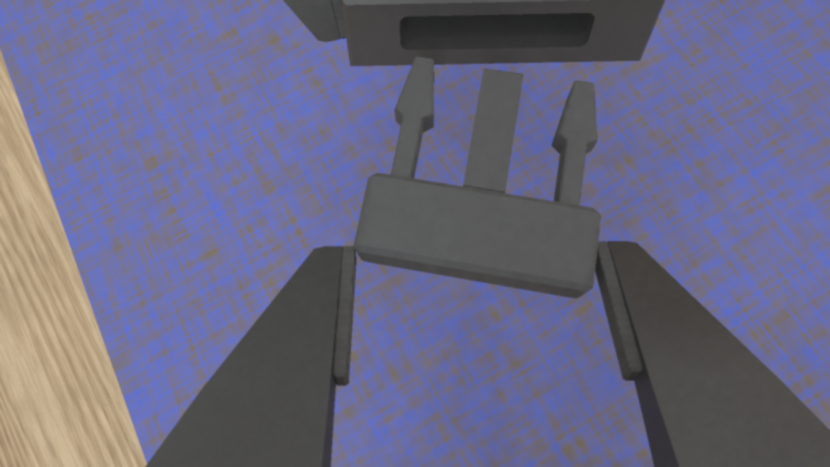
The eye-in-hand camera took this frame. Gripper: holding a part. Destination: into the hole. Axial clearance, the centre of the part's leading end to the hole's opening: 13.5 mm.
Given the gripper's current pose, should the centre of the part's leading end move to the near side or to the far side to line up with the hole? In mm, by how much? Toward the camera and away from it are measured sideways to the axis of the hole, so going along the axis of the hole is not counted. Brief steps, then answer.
Leading end at [501, 79], hole at [495, 32]
Gap along the axis ≈ 13.5 mm
Pushed straight in, it lands at [495, 30]
Its miss has a component of 1.7 px to the near side
Scale that way ≈ 3.97 px/mm
Offset = 1.7 / 3.97 = 0.4 mm
Answer: 0.4 mm to the far side

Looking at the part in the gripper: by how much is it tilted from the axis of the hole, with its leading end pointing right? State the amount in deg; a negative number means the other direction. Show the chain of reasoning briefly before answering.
Leading end at [501, 79]
30 mm back along its center line: [476, 230]
If it were straight, that would be at [518, 212]
The difference has a component of 44.6 px left
At about 5.94 px/mm, that's 44.6 / 5.94 = 7.5 mm
Its tail end leans asin(7.5 / 30) = 14° that way, so its leading end points right
Answer: +14

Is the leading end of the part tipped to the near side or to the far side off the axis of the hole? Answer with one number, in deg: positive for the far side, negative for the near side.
-14

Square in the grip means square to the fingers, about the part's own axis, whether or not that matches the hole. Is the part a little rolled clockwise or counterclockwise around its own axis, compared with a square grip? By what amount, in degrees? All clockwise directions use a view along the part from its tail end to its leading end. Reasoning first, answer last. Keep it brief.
Across its leading end, its midline runs from [415, 66] to [590, 92]
Square in the fingers, that would run from [415, 65] to [590, 93]
So it's rolled about 2° counterclockwise
Answer: 2° counterclockwise

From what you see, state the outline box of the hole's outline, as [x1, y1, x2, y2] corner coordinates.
[399, 12, 596, 50]

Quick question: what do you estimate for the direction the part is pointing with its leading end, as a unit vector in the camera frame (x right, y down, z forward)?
[0.18, -0.95, 0.24]
